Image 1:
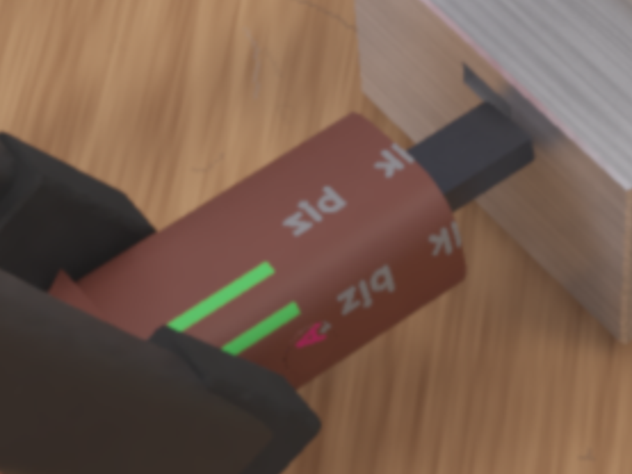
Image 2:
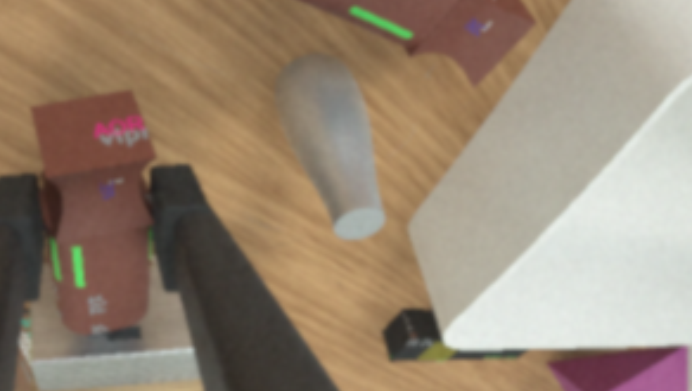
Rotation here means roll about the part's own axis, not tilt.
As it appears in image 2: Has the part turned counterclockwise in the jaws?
yes
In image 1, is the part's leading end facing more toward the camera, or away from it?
away
